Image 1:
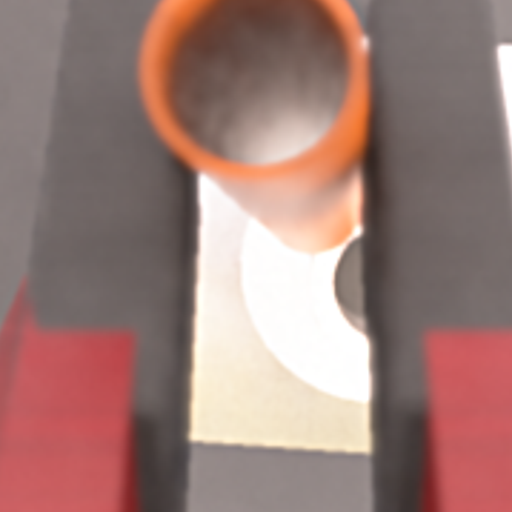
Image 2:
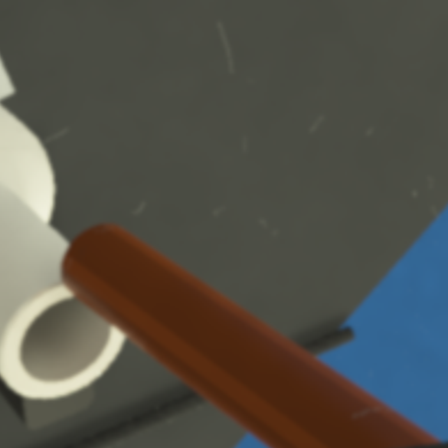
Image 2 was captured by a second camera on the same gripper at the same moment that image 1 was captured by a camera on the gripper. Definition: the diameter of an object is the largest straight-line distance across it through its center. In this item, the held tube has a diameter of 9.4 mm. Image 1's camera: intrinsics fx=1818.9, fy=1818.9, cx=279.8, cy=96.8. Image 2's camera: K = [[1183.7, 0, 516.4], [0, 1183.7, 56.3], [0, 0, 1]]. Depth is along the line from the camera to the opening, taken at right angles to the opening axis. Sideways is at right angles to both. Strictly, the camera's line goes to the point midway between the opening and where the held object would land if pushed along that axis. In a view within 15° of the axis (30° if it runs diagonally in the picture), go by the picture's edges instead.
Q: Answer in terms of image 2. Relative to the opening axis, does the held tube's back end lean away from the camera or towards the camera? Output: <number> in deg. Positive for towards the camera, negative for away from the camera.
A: 1
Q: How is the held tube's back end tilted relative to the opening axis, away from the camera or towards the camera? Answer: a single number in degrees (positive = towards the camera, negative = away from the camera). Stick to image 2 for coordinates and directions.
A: 1
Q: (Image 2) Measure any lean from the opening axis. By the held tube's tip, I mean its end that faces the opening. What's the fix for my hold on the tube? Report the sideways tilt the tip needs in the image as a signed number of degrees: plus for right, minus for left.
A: 4°
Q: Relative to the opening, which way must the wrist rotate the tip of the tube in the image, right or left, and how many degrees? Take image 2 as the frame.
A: Right, 4 degrees
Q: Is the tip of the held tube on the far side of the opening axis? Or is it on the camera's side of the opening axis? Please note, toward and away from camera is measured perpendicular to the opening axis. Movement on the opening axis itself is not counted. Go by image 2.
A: Camera's side
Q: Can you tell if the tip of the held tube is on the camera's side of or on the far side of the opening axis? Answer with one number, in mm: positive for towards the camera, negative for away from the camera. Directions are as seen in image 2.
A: 5.9
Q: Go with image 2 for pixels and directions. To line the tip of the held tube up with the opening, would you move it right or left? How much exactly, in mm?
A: Left, 8.6 mm
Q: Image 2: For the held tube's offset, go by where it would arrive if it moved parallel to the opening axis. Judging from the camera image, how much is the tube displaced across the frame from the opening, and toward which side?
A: 8.6 mm toward the right
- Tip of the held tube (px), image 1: [312, 205]
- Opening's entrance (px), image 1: [391, 284]
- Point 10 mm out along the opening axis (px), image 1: [396, 290]
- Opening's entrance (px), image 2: [66, 339]
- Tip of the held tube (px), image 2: [98, 261]
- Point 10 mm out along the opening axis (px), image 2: [104, 379]
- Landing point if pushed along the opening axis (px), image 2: [96, 259]
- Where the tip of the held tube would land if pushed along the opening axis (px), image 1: [312, 205]
